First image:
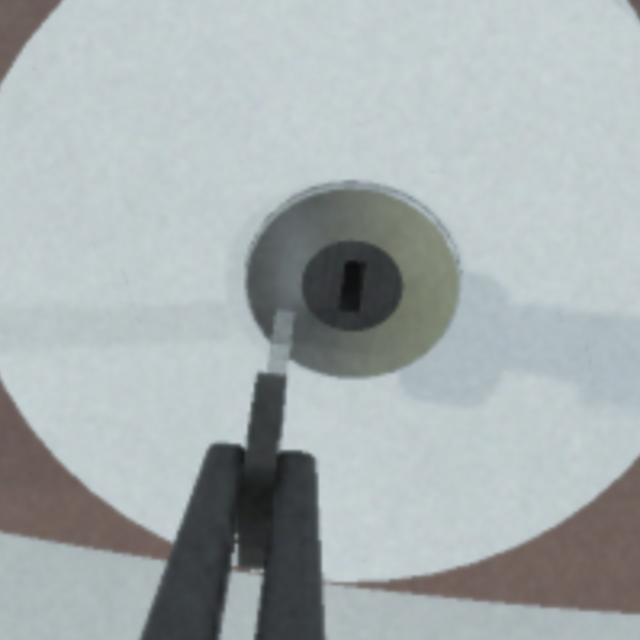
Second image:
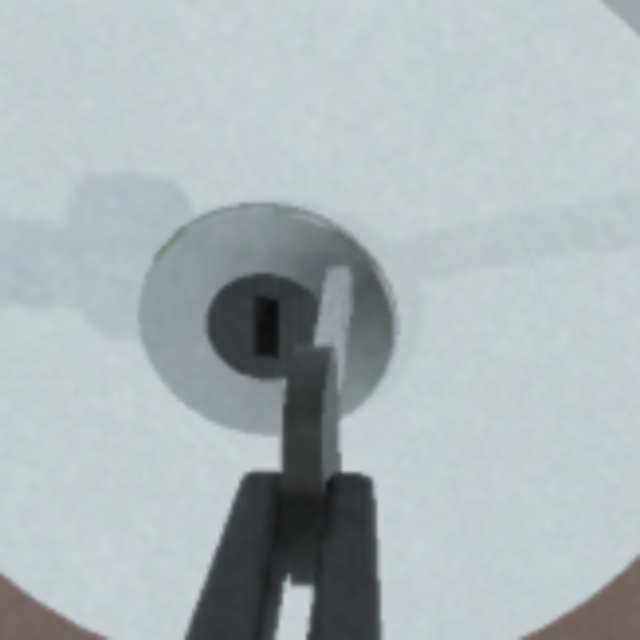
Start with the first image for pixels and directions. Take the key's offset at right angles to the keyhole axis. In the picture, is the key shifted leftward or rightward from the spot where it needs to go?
It's shifted leftward.

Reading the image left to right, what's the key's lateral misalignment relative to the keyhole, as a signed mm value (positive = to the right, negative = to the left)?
-7.9 mm

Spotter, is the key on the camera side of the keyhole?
No

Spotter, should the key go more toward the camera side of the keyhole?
Yes

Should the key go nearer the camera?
Yes
